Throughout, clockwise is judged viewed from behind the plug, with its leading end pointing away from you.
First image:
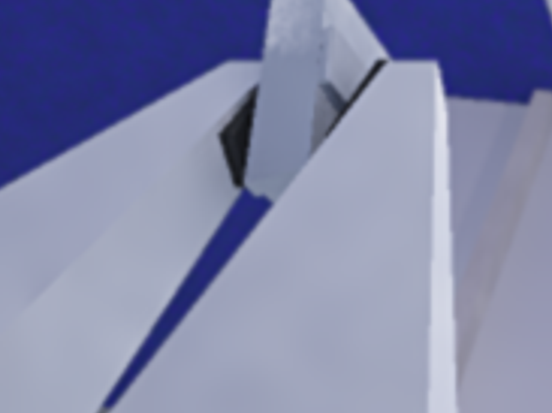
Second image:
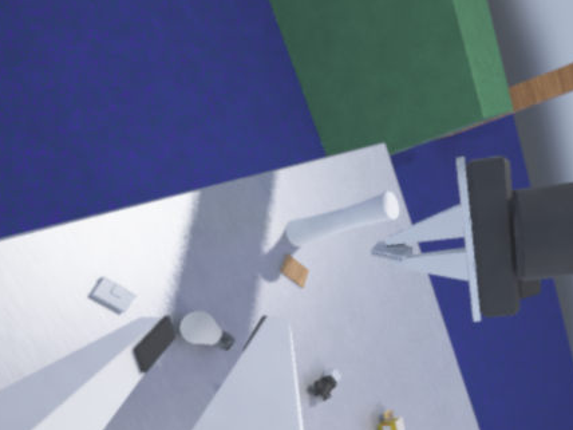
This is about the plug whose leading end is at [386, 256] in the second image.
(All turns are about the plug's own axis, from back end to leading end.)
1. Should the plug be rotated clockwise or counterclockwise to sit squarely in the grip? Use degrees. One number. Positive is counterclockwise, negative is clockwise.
-14

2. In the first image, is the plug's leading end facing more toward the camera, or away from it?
Away
